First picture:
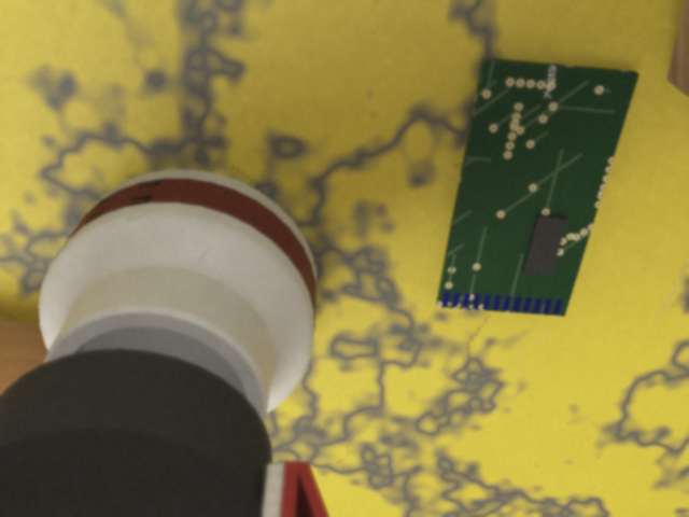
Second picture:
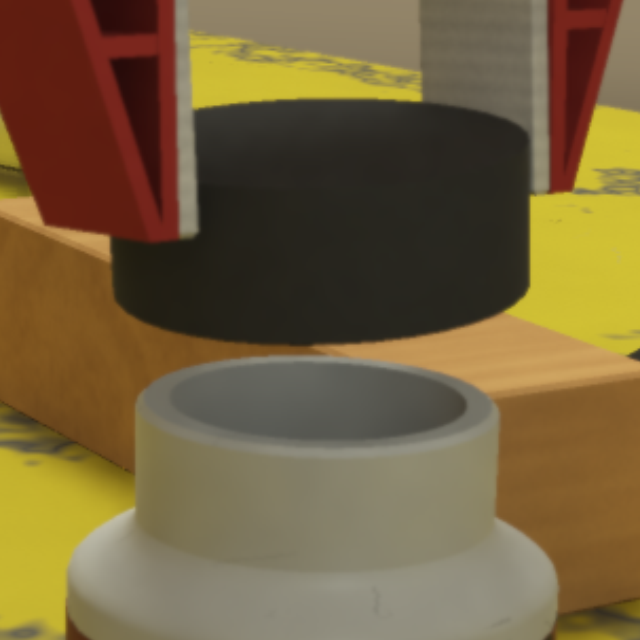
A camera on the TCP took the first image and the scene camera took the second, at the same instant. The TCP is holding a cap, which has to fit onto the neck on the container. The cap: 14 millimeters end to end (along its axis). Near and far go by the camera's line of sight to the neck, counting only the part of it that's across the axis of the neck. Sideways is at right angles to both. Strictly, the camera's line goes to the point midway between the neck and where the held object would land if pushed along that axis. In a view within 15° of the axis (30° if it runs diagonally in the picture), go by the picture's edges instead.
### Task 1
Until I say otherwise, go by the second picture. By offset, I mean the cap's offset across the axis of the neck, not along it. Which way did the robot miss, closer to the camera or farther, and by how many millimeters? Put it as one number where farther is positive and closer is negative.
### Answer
+1.1 mm

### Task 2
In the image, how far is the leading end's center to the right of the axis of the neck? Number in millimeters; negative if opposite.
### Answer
+0.1

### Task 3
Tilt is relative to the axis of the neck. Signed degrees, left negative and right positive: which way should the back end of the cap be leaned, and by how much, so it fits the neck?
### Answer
+3°

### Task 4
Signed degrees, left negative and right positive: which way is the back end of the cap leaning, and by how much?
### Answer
-3°
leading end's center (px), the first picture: [132, 457]
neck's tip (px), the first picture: [154, 401]
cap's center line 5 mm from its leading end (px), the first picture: [125, 486]
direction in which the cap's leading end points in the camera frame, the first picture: [-0.07, -0.51, 0.86]
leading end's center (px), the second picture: [323, 287]
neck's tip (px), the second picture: [319, 399]
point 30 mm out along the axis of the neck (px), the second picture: [327, 83]
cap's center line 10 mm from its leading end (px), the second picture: [319, 183]
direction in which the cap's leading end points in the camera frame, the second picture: [0.00, 0.94, 0.35]
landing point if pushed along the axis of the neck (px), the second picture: [320, 396]
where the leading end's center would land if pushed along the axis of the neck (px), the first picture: [150, 405]
